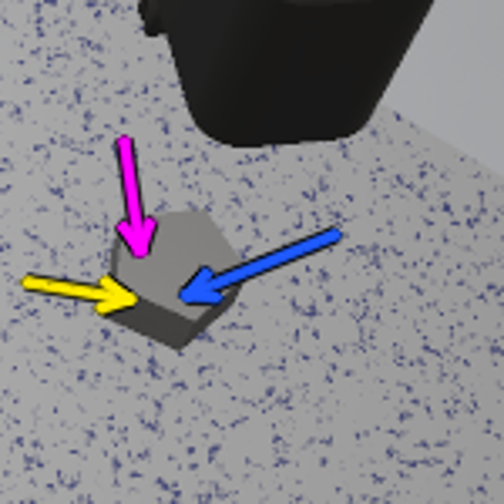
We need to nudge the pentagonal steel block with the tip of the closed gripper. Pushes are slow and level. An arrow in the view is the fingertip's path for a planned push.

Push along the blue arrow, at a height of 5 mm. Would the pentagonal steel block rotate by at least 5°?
Yes

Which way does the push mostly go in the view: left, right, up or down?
left

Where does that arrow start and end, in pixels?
From [335, 234] to [187, 295]
